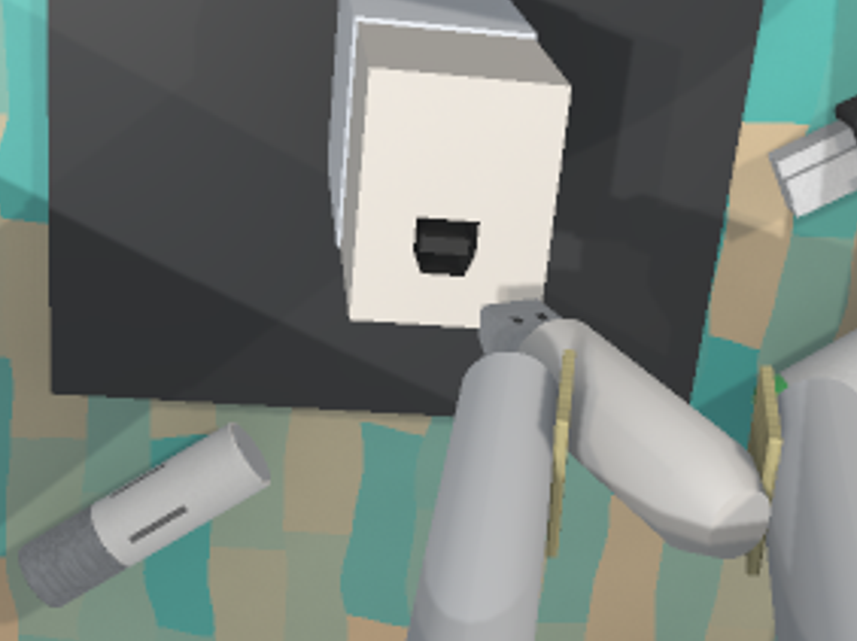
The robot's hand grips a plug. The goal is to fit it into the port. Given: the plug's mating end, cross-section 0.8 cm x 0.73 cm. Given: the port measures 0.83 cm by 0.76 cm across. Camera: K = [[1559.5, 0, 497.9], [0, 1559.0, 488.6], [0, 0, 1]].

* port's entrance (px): [445, 247]
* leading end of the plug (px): [505, 327]
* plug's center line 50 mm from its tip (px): [729, 516]
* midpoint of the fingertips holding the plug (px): [659, 423]
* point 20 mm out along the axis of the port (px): [461, 298]
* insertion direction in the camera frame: [-0.13, -0.44, 0.89]
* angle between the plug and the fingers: 33 deg
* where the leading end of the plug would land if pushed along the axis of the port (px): [495, 299]
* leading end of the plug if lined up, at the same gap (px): [453, 273]

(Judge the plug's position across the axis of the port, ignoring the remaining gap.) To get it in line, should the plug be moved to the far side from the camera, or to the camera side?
To the camera side, 9.2 mm.

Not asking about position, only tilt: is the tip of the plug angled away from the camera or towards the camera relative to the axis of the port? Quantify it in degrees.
towards, 12 deg

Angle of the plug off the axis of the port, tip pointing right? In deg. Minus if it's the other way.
-18

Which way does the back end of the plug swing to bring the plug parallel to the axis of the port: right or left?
left
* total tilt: 21 deg
